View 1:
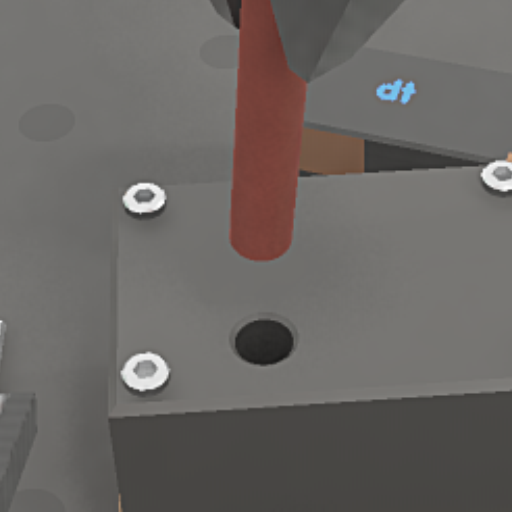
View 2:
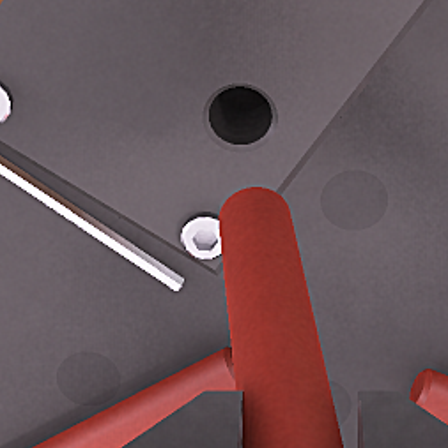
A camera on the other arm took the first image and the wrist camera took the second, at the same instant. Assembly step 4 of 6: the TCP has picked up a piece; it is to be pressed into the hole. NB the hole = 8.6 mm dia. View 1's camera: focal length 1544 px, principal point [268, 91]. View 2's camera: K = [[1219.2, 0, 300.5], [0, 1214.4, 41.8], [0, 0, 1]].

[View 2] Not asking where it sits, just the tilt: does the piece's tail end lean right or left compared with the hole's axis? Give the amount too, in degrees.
Right, 6°
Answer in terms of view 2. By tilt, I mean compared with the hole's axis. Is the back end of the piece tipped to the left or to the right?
right
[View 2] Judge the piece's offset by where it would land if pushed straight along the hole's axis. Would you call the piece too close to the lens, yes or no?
No
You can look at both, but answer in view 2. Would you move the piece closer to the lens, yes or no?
Yes
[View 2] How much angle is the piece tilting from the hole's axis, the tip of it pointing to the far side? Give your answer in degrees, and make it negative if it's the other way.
+1
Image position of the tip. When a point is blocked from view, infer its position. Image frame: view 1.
[260, 241]
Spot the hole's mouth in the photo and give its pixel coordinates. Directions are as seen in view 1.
[264, 338]
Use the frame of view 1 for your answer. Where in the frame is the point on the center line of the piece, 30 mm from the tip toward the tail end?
[272, 83]
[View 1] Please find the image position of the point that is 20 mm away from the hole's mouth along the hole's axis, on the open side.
[260, 243]
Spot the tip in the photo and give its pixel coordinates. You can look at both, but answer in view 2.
[254, 215]
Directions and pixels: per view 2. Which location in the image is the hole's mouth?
[240, 118]
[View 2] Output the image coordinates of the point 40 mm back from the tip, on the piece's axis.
[289, 431]
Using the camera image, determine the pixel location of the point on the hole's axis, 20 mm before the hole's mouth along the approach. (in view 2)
[232, 184]
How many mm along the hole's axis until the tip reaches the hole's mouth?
24.0 mm
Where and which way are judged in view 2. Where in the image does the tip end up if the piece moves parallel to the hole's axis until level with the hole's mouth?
[260, 132]
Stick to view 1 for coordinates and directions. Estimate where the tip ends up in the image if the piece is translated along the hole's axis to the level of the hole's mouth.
[264, 356]
